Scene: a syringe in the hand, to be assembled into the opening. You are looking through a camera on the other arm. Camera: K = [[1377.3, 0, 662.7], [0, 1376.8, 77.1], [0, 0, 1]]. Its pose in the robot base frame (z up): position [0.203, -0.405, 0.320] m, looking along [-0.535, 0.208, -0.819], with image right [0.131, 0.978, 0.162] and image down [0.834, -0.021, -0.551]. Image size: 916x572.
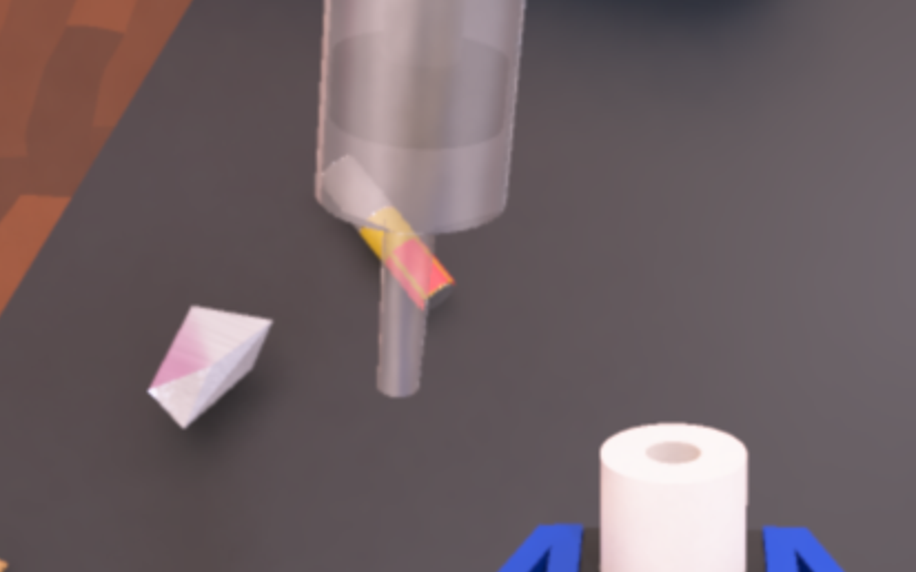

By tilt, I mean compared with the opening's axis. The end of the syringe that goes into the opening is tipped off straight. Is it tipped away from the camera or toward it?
away
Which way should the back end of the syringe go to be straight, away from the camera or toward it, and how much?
Away from the camera, 10.4 degrees.
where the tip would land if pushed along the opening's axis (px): [398, 411]
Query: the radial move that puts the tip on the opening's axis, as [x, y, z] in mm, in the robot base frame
[9.7, 24.3, 11.2]
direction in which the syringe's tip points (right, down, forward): [-0.12, 0.95, 0.30]
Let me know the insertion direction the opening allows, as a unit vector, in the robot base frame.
[0.75, 0.00, -0.66]
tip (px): [398, 386]
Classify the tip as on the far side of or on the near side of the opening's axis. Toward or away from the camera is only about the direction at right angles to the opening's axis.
far side
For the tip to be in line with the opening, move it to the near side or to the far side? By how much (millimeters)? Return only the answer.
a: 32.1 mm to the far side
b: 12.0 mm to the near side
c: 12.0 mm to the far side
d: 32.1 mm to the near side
b
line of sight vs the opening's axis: 67.1°
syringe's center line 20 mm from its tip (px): [411, 198]
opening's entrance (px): [673, 452]
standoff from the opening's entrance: 2.6 mm
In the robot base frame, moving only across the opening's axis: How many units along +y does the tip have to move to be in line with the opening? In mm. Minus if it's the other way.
24.3
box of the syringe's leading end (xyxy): [378, 376, 418, 397]
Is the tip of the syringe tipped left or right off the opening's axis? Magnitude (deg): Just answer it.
5.5° left
